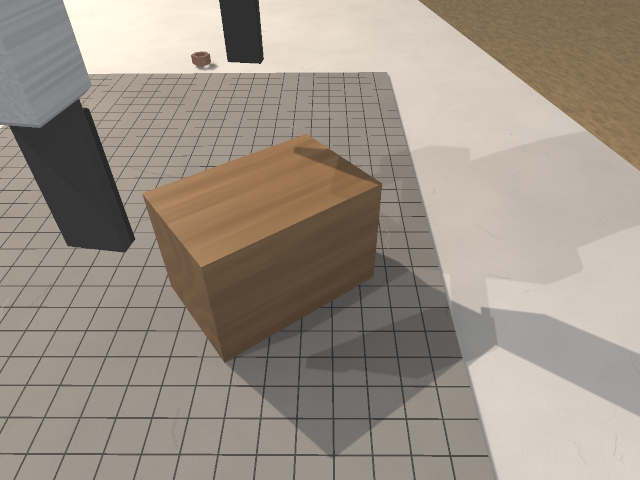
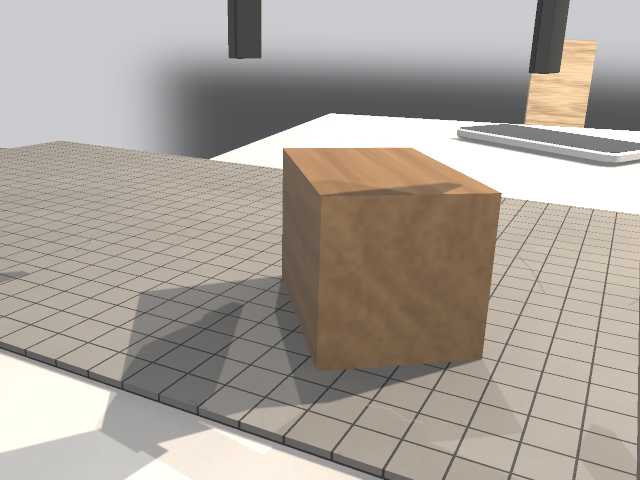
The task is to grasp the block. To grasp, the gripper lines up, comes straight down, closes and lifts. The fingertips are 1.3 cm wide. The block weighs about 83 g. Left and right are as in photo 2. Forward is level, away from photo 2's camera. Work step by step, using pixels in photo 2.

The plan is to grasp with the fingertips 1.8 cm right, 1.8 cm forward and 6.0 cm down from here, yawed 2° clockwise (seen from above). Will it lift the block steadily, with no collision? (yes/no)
Open fingertips: [303, 211] and [548, 267]
Their height above the table: 1.4 cm
Way in: clear.
The fingers overlap it by 3.2 cm from their tips.
They meet a corner or a slope.
That's too steep for friction to hold.
Answer: no
